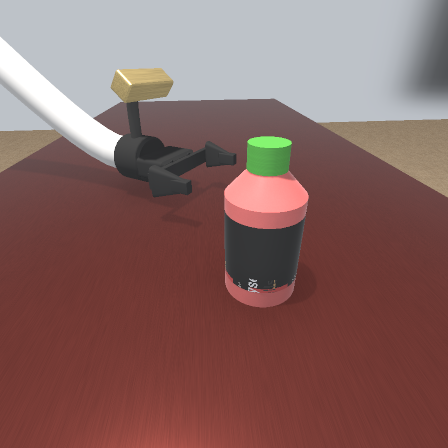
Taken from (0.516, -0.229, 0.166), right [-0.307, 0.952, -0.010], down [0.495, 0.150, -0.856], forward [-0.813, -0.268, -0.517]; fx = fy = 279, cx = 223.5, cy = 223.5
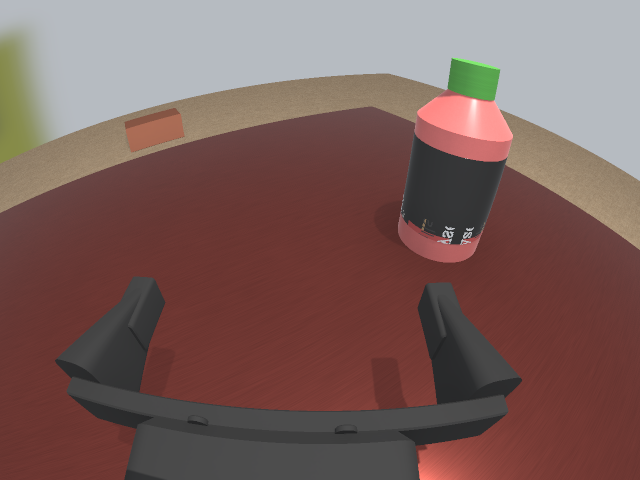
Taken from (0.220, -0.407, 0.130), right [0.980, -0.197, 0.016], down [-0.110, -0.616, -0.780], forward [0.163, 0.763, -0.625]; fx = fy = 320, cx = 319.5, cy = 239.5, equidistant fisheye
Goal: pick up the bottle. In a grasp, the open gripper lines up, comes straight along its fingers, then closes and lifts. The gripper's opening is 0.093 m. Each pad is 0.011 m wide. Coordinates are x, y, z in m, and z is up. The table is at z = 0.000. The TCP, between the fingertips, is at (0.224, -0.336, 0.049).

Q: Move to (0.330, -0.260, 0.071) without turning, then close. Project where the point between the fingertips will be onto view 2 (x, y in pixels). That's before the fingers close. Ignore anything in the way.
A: (456, 142)

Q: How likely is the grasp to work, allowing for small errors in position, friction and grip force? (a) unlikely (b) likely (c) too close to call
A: b
